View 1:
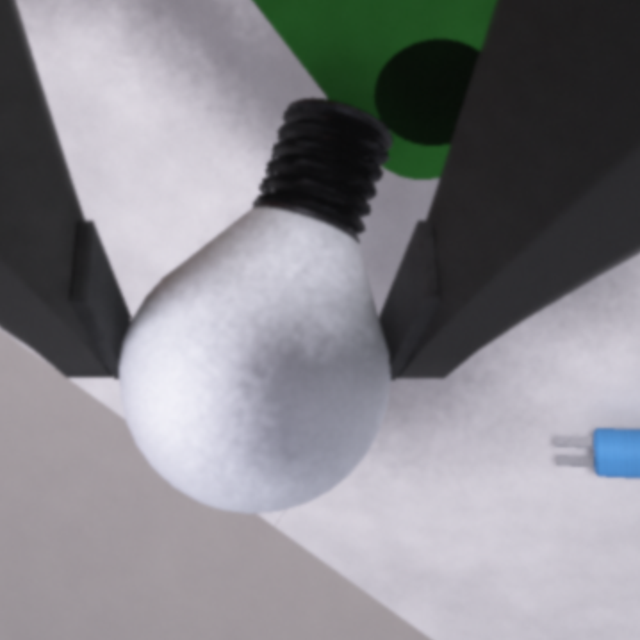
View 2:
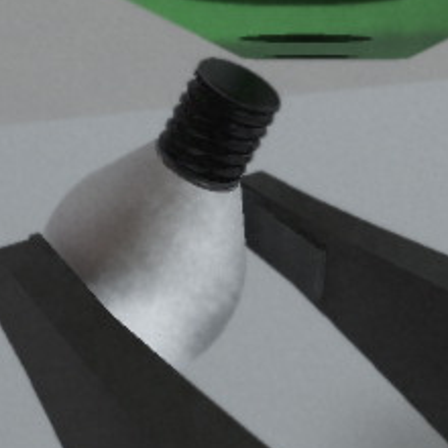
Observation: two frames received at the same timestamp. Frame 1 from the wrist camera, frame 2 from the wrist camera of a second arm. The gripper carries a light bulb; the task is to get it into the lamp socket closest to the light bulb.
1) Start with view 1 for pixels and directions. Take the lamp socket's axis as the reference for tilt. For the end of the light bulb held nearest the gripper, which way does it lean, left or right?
left
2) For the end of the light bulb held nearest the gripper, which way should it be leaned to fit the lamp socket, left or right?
right
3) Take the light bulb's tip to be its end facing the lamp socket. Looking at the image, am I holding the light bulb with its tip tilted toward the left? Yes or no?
No
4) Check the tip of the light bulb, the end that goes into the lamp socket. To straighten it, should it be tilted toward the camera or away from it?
Away from it
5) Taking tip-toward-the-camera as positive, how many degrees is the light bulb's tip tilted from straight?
33 degrees
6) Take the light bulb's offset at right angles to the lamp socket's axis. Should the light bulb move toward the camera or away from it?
toward
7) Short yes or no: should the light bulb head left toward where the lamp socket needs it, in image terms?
No
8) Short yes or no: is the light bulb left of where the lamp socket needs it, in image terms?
Yes
